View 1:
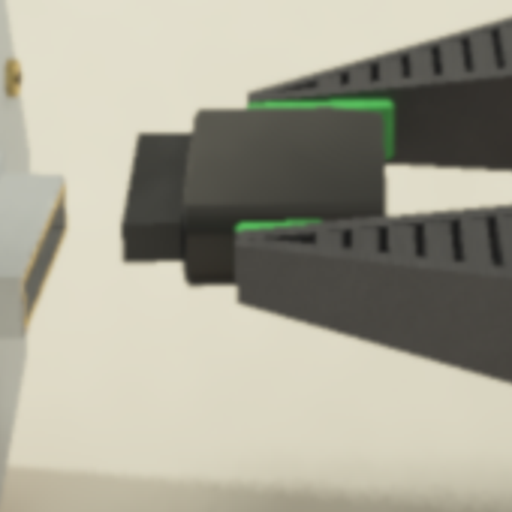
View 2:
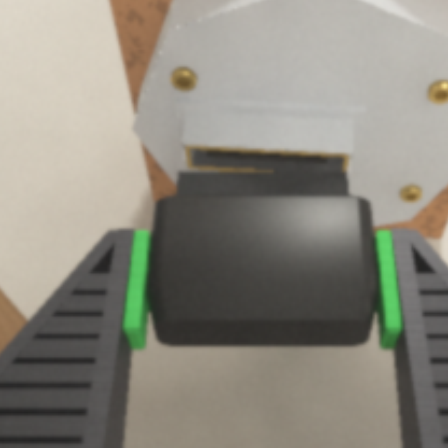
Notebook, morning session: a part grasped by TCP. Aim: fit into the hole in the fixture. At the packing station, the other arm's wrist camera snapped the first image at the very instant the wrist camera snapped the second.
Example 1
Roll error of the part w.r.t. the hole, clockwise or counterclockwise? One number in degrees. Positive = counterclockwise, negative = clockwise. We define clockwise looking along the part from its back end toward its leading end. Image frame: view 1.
0
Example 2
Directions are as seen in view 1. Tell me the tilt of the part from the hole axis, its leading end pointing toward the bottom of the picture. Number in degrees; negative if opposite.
2
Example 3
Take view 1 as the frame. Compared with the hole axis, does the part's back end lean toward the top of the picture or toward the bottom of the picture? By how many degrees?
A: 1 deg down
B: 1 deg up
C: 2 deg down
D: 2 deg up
D
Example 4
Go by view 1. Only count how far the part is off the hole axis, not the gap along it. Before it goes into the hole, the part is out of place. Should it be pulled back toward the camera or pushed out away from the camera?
Pushed out
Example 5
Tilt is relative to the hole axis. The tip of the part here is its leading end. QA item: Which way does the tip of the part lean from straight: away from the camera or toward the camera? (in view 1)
The tip leans 4° toward the camera.
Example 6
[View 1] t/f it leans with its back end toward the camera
false
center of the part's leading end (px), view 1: (129, 195)
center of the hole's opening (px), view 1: (45, 253)
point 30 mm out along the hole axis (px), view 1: (303, 258)
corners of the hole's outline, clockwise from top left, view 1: (64, 188), (66, 226), (26, 323), (23, 283)
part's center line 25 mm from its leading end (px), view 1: (350, 191)
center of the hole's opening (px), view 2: (266, 161)
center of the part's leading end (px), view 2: (262, 179)
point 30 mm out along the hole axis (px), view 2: (254, 304)
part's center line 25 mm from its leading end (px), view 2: (262, 310)
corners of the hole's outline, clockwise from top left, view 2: (189, 148), (345, 156), (342, 174), (191, 166)
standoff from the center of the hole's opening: 10.1 mm
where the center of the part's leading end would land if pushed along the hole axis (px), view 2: (266, 133)
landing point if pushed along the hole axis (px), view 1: (42, 194)
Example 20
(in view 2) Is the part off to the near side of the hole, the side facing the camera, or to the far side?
near
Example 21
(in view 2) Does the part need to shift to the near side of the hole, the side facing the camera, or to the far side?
far
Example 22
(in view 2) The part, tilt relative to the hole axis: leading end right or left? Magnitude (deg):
left, 4 deg
